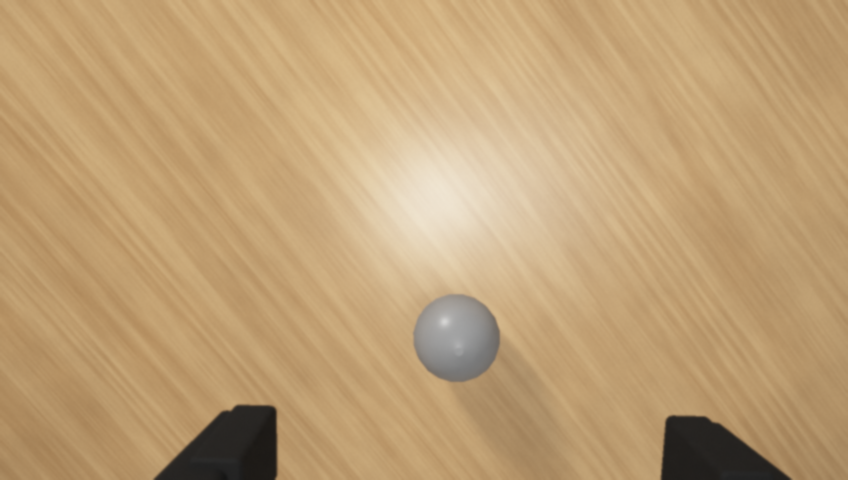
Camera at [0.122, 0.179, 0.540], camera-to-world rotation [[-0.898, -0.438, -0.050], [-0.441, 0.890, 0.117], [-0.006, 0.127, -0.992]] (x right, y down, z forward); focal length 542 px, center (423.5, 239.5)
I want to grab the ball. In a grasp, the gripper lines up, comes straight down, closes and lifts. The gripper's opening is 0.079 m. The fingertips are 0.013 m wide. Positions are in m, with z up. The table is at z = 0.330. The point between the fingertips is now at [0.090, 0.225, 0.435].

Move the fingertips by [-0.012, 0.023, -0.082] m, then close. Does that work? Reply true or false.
false

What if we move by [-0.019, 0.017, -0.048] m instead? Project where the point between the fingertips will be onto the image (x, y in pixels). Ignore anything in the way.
[487, 438]

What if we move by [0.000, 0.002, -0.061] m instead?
[451, 355]
